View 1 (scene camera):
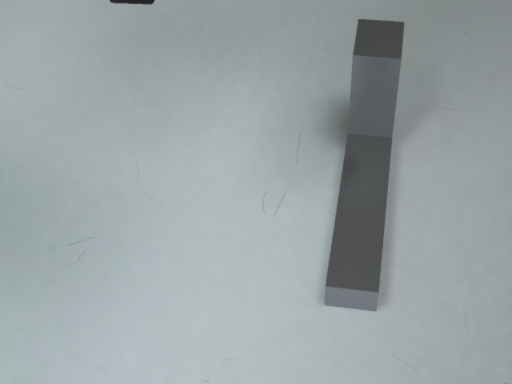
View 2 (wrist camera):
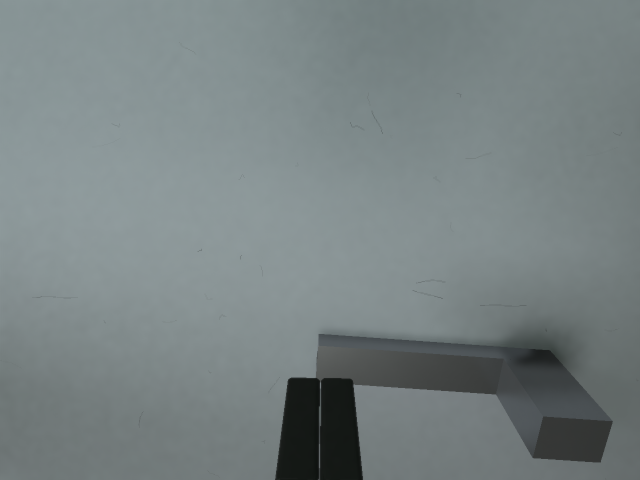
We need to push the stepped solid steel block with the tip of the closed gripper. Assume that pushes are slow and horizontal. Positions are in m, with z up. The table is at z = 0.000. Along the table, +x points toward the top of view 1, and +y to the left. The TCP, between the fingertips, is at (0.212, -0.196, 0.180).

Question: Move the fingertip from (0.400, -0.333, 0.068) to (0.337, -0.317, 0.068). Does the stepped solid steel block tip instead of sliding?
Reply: No.
